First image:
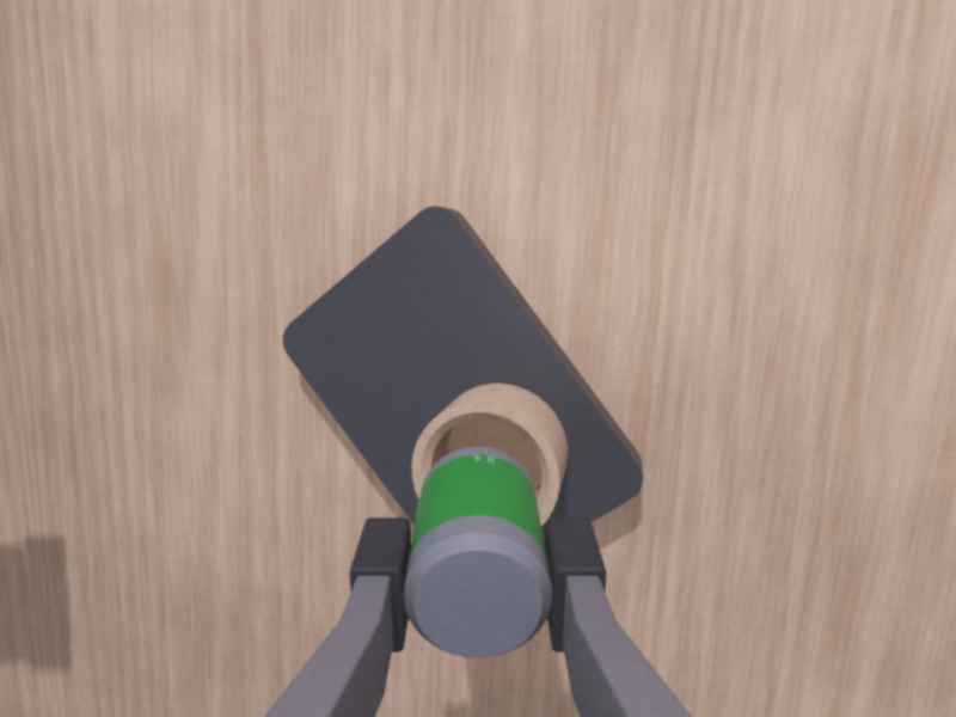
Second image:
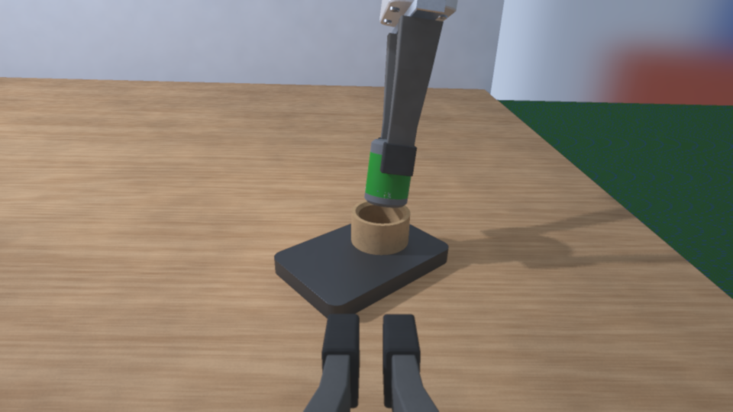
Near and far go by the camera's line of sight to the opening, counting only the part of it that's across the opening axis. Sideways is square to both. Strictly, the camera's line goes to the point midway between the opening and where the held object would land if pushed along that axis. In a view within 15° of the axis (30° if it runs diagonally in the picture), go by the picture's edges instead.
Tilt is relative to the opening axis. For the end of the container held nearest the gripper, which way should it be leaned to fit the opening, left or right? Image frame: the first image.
left
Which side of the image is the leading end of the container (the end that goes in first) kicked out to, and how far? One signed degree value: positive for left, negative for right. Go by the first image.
15°
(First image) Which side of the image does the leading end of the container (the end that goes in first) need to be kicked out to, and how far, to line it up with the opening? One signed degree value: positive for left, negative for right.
-15°
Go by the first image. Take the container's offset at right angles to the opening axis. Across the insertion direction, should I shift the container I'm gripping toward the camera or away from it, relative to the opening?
I should shift it toward the camera.
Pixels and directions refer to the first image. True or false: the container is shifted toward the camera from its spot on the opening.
False
